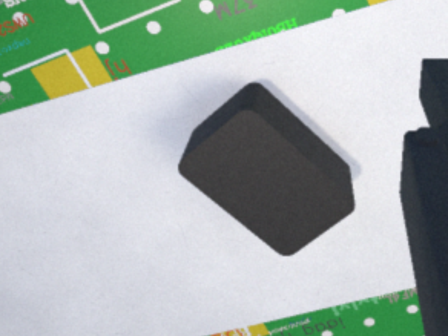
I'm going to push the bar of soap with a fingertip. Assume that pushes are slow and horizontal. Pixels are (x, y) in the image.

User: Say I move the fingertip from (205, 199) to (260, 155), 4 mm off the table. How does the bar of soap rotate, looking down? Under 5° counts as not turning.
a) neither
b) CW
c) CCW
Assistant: b
